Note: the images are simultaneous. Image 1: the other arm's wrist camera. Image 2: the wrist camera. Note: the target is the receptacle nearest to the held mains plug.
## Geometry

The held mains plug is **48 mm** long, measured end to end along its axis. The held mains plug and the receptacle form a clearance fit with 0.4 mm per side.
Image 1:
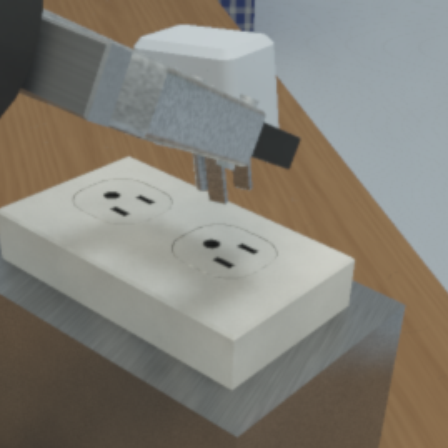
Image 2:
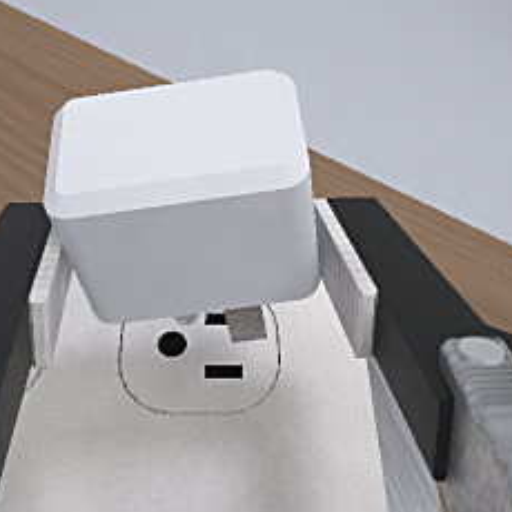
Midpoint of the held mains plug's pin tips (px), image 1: (218, 192)
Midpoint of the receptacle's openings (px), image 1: (224, 250)
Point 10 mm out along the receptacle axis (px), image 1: (225, 224)
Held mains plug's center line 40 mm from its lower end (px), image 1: (205, 63)
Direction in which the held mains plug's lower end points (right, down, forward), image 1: [0.04, 0.84, 0.55]
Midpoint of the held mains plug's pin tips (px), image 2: (218, 310)
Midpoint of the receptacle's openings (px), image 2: (199, 344)
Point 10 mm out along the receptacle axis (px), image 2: (199, 318)
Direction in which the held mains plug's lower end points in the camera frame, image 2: [0.15, 0.70, 0.70]
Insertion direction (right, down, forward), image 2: [0.00, 0.71, 0.70]
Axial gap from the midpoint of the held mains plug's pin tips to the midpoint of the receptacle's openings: 26.6 mm
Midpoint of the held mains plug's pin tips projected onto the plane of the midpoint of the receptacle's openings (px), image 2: (218, 381)
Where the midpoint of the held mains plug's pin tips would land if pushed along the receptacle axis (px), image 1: (216, 263)
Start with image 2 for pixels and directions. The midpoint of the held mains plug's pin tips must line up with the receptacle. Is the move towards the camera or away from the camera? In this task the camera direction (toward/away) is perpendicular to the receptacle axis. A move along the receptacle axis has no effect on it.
Away
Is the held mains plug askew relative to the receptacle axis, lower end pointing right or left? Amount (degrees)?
Right, 9°
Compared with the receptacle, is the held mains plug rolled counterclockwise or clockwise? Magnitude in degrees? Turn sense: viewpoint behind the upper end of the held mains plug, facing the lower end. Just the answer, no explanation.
Counterclockwise, 3°
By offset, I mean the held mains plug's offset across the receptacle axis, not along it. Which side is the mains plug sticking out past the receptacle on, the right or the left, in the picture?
right
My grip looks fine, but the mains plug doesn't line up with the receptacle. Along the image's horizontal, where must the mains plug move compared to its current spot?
To the left of it.
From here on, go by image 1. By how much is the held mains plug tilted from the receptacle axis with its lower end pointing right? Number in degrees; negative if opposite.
7
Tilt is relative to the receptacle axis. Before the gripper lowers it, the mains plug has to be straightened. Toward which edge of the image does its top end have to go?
Right
